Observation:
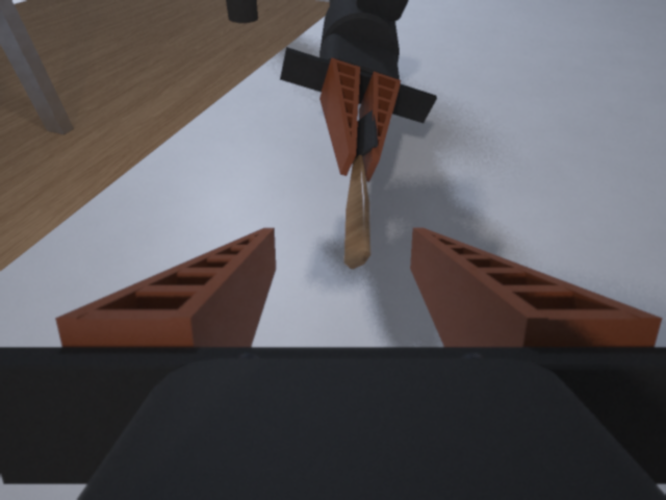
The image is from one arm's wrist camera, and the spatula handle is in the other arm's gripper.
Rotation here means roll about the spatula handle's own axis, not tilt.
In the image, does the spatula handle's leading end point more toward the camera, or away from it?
toward

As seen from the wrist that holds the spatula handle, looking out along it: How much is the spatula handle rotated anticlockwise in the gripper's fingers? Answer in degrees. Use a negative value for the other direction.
31

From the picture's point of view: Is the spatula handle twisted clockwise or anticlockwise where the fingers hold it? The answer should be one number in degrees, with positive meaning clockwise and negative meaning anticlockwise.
31

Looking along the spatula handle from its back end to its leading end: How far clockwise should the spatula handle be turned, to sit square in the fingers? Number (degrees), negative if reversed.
31

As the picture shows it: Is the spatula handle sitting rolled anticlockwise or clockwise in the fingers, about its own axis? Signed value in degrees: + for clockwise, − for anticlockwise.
31
